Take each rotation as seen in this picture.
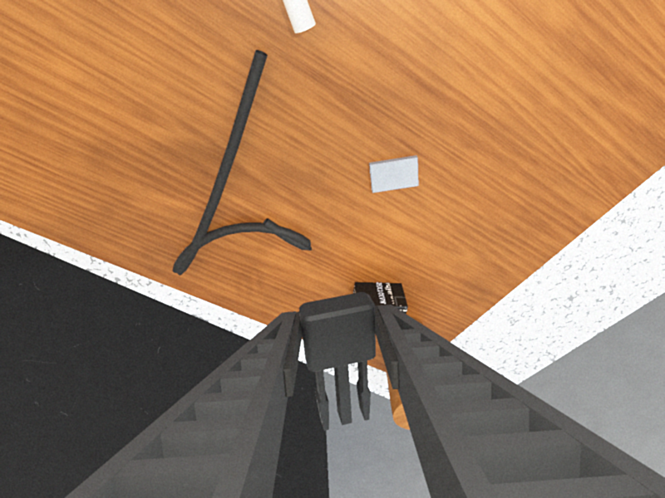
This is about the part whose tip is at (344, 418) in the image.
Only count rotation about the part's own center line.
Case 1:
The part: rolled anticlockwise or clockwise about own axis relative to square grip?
anticlockwise
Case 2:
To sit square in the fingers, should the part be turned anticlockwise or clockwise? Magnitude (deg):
12° clockwise
